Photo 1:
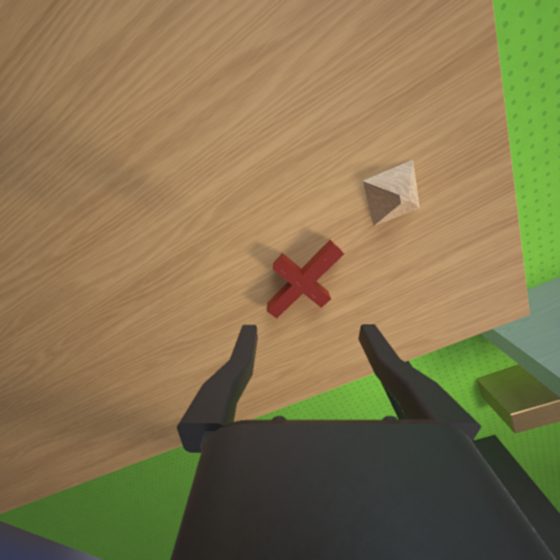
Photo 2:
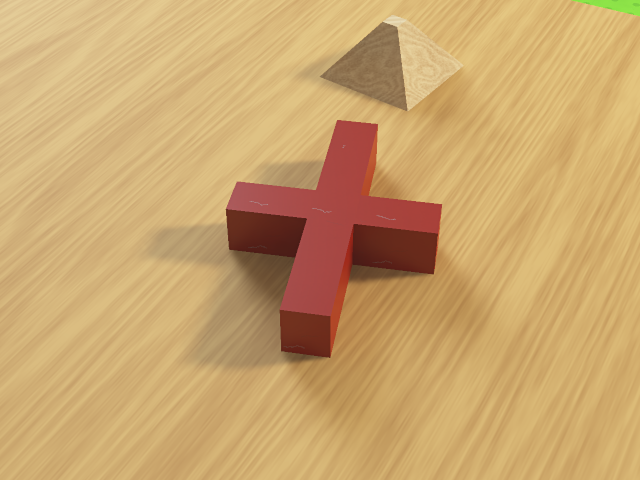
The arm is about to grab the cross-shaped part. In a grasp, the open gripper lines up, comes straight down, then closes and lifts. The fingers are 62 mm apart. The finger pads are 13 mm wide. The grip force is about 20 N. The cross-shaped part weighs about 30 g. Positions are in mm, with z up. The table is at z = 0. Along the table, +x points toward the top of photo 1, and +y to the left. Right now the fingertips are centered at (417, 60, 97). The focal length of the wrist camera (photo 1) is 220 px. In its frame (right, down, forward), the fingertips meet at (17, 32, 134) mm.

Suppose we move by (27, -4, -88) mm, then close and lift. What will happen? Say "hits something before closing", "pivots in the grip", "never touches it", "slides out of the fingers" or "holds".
hits something before closing

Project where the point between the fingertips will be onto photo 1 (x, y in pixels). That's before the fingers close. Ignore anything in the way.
(303, 246)

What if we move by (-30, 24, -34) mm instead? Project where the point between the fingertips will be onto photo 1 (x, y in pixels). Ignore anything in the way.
(271, 334)

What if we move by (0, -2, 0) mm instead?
(311, 332)

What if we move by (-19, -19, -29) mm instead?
(327, 328)

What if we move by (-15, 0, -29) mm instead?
(303, 323)

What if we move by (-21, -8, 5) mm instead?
(320, 363)

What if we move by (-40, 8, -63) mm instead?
(290, 323)

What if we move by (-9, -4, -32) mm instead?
(308, 314)

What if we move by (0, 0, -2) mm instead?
(307, 330)
